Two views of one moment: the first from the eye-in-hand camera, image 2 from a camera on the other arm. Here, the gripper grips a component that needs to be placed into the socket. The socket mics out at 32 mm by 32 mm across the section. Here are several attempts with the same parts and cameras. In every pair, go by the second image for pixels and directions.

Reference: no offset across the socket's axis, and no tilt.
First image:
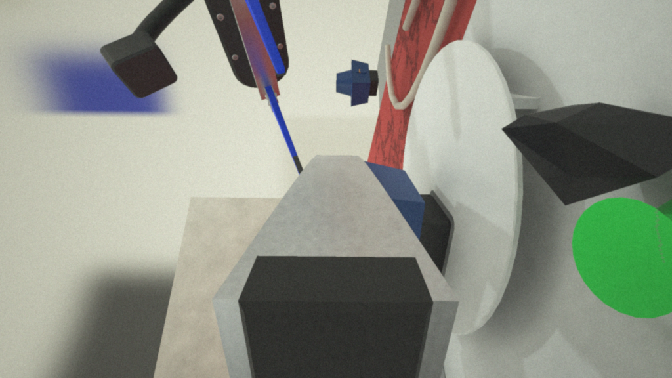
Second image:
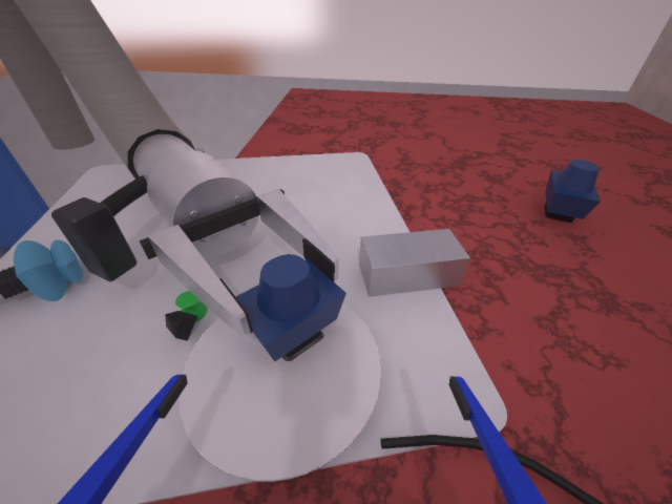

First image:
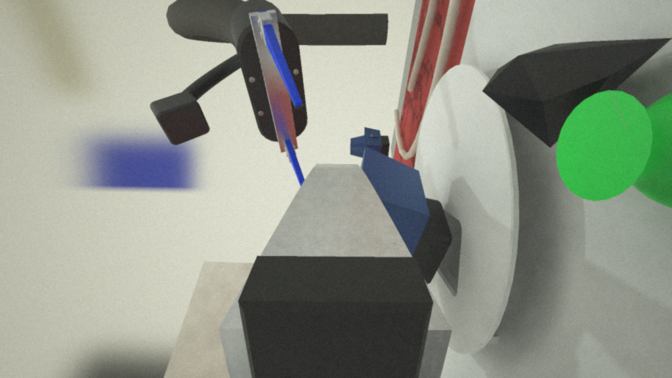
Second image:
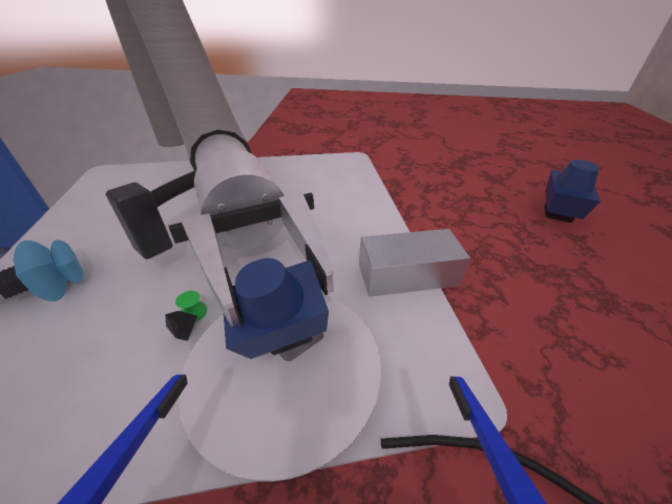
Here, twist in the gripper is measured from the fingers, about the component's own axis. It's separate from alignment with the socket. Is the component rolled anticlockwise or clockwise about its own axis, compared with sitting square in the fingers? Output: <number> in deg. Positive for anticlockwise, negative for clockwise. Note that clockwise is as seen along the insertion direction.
-7

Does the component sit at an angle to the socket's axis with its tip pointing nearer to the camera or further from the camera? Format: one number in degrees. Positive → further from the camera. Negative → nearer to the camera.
+5
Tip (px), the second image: (289, 331)
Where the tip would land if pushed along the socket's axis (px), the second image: (289, 335)

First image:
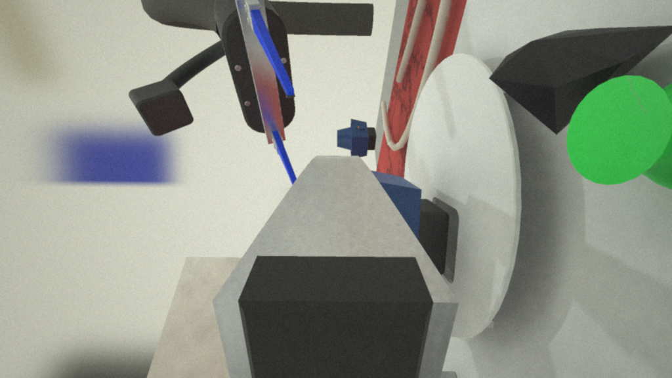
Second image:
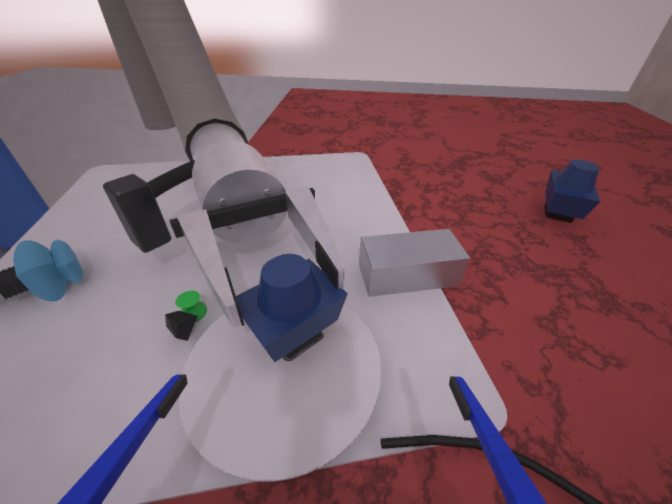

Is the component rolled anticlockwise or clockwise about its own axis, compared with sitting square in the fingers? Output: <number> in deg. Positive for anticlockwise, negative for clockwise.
+13

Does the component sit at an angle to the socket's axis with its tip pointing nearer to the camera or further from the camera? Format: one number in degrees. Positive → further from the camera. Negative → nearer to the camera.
0
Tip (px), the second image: (294, 334)
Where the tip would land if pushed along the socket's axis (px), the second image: (294, 335)

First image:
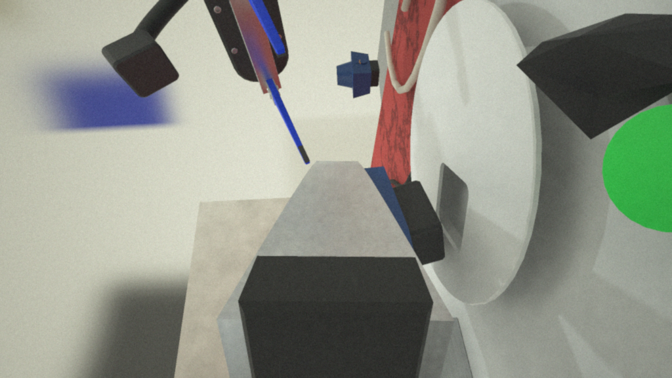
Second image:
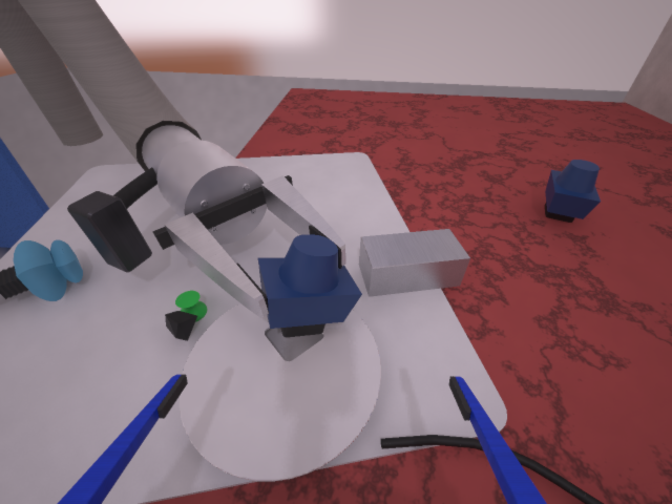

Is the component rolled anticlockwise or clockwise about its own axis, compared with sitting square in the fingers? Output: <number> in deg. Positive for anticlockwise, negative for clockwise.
-21

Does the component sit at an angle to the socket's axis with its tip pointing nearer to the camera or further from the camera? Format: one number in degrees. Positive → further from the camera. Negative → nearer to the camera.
-9
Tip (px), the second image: (298, 321)
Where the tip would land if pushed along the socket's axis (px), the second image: (299, 328)

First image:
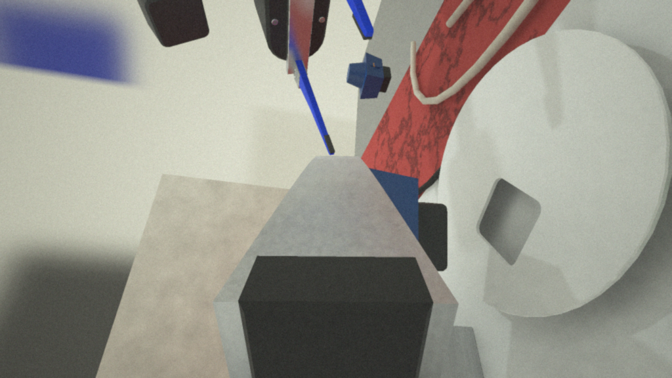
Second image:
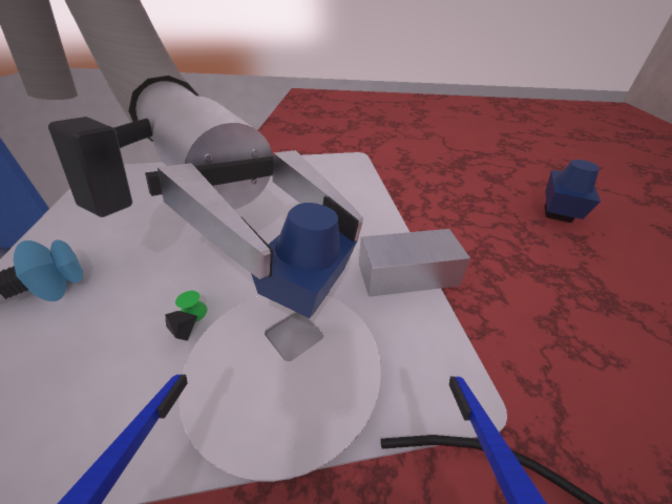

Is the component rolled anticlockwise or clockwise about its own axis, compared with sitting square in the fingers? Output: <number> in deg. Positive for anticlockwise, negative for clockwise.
+25

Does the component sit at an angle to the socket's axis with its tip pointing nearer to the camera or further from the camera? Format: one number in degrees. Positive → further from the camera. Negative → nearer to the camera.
-1
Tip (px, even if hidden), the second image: (302, 295)
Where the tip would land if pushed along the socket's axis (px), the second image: (304, 324)

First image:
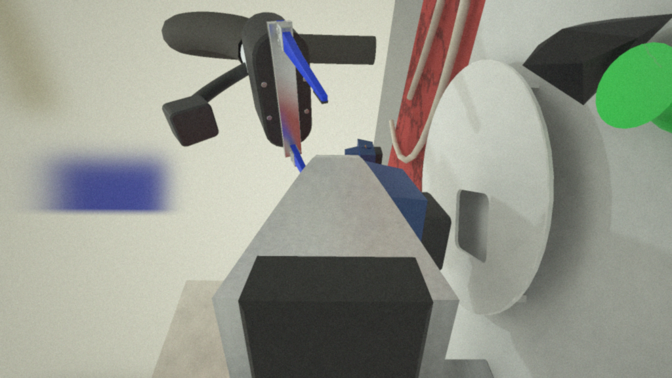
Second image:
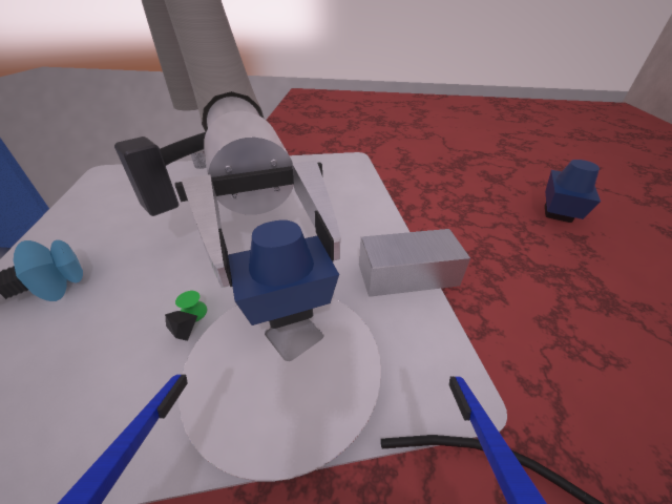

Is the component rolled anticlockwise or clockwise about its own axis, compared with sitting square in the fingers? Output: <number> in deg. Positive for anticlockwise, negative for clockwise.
0

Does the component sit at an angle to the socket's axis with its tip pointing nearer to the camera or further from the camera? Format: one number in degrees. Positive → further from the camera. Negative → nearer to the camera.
-3
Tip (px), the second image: (288, 308)
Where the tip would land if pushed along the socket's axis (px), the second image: (290, 326)
